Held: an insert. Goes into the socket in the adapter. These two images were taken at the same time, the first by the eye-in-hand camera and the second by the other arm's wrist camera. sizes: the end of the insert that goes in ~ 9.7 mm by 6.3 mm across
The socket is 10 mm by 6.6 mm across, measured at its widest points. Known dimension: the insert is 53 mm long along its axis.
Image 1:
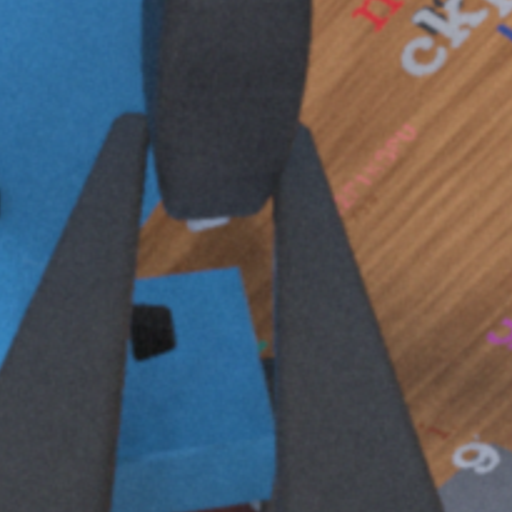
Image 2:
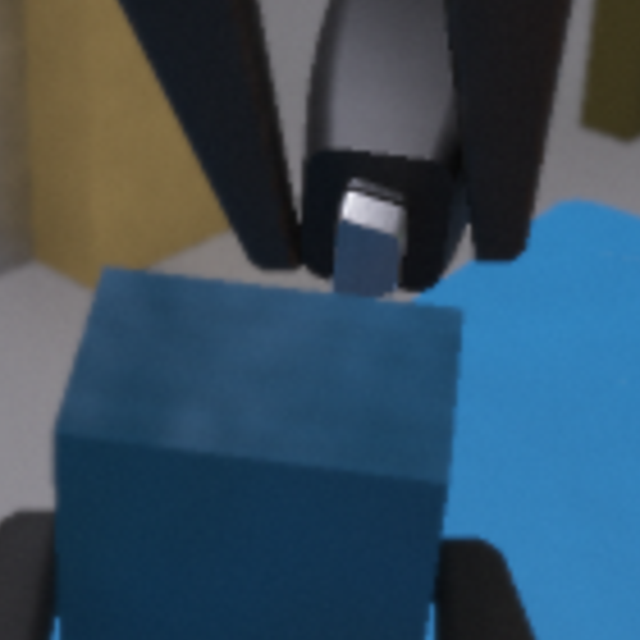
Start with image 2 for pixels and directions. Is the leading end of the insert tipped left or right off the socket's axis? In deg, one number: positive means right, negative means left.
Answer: -2.4
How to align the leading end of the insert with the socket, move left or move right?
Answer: left
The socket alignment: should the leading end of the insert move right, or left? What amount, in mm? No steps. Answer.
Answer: 7.9 mm left
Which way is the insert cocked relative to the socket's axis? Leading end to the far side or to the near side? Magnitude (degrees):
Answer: 0.8 degrees to the near side
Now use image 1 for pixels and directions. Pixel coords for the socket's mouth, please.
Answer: (151, 329)
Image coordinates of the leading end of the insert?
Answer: (205, 204)
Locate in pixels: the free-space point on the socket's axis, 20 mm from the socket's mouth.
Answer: (151, 254)
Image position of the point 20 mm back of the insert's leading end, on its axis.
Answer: (215, 104)
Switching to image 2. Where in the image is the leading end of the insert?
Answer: (366, 262)
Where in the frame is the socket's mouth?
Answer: (240, 470)
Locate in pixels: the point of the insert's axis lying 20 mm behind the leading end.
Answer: (392, 144)
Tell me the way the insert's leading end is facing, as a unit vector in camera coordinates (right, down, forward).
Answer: [-0.20, 0.62, -0.75]
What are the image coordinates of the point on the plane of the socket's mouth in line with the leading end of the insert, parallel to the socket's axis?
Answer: (334, 485)
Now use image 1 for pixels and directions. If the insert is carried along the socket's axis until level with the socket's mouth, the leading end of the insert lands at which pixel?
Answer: (199, 321)
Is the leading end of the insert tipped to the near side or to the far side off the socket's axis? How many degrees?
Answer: 1.3 degrees to the near side
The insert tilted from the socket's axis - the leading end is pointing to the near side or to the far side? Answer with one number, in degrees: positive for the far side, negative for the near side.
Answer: -1.3
